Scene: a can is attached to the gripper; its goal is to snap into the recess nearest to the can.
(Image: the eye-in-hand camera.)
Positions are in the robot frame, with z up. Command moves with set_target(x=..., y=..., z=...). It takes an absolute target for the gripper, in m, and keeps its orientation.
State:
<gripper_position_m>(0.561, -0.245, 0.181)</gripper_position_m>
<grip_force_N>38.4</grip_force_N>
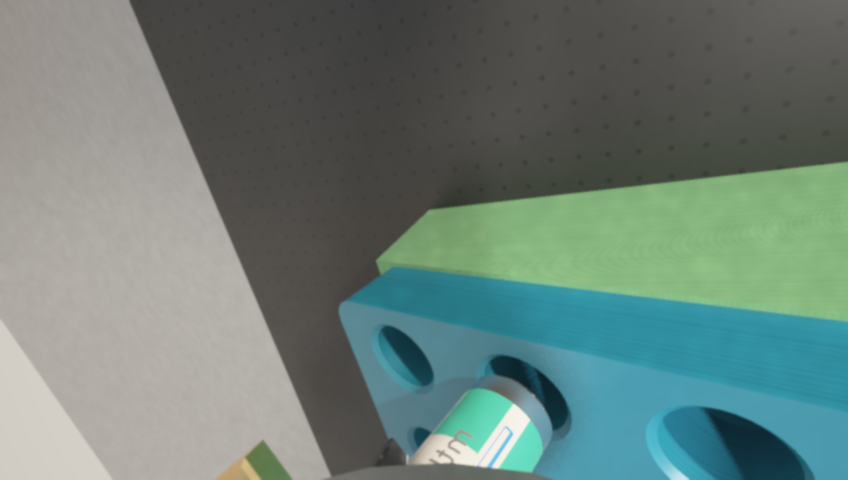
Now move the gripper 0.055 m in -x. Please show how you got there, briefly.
Now at (0.561, -0.245, 0.181)
Move by (-0.055, 0.000, 0.000)
x: 0.561 - 0.055 = 0.506
y: -0.245 + 0.000 = -0.245
z: 0.181 + 0.000 = 0.181
So: set_target(x=0.506, y=-0.245, z=0.181)
